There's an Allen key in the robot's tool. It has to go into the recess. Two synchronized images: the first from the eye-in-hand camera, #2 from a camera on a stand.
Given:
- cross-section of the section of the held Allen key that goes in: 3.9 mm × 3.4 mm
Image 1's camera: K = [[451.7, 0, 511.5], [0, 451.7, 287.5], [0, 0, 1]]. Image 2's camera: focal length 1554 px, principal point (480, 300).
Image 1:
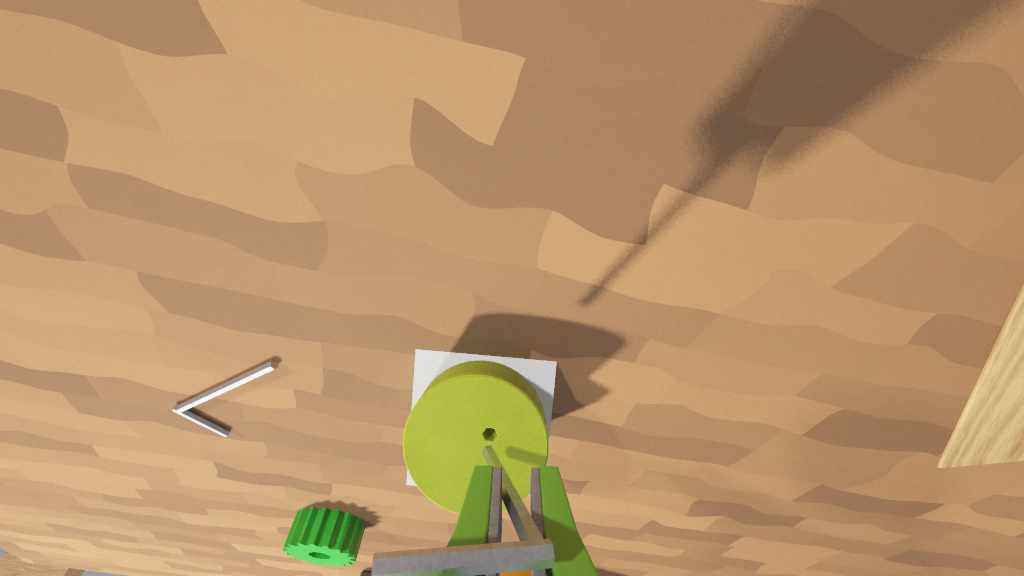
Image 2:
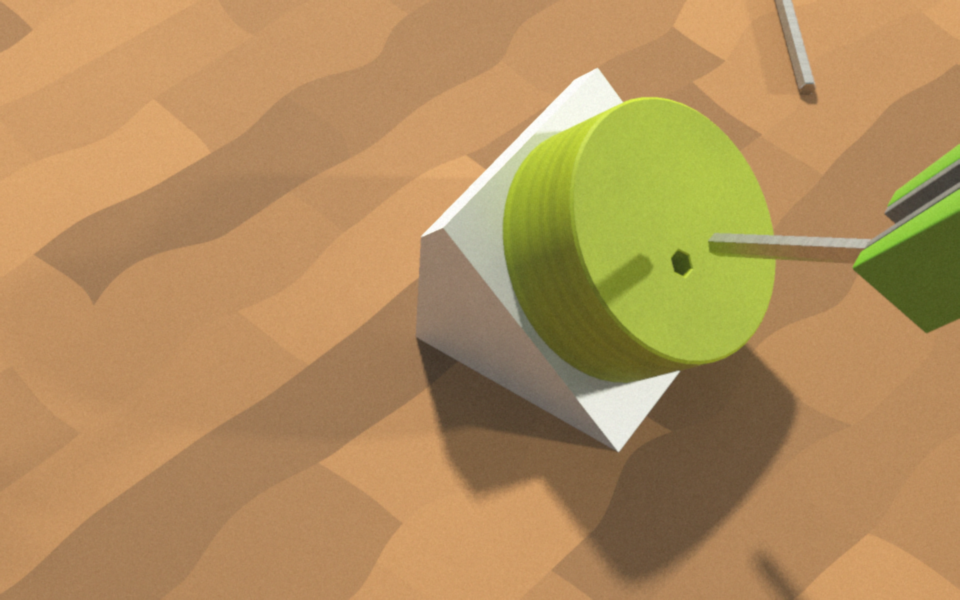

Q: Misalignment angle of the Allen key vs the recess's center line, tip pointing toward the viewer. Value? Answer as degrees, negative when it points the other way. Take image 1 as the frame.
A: -13.5

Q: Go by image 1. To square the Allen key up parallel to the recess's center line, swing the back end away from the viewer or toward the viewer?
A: away

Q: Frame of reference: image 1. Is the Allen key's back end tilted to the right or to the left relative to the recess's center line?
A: right

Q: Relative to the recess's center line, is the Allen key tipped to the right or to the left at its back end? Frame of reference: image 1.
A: right

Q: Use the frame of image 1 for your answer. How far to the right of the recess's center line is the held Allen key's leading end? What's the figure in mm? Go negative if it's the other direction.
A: 0.2

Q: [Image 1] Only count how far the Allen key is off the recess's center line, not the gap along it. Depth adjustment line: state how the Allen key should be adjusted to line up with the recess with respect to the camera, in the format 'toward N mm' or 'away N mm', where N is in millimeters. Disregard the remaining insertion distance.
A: toward 1.4 mm

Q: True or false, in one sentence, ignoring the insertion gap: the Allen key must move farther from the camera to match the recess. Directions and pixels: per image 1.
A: False, it must not move farther from the camera.

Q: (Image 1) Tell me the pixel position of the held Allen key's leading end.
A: (488, 451)

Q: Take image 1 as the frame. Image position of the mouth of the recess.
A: (490, 434)

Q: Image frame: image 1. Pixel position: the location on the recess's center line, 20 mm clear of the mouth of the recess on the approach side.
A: (485, 463)

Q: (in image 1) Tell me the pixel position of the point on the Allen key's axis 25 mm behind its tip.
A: (499, 474)

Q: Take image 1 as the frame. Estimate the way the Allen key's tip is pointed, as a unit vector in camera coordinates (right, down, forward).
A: [-0.16, 0.13, 0.98]

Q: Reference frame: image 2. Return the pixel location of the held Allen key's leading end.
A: (714, 244)

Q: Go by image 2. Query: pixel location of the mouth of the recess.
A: (681, 263)

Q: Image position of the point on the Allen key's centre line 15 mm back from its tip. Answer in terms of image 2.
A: (783, 247)

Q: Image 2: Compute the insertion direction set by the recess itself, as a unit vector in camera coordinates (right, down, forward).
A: [-0.58, 0.21, 0.79]

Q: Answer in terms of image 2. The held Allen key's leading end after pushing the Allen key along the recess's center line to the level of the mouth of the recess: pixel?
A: (677, 257)

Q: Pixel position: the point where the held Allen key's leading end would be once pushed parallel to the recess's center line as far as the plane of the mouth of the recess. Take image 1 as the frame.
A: (490, 438)

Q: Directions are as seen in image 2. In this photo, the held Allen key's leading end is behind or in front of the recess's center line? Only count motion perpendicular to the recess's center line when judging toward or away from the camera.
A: in front
